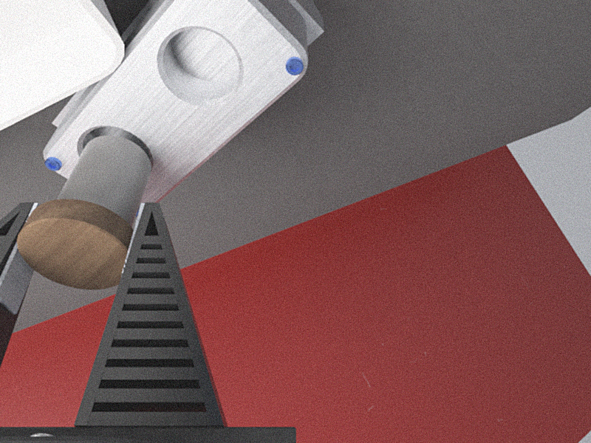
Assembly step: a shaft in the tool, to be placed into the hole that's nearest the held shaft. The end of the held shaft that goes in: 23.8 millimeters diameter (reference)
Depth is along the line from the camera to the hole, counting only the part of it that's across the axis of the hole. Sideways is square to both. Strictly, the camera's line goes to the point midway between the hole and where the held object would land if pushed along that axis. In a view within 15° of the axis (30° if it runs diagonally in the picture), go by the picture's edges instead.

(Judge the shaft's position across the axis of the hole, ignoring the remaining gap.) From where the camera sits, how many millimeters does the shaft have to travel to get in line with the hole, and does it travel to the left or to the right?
1.5 mm, to the left

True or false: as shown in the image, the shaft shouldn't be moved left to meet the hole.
False

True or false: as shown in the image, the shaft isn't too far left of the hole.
True
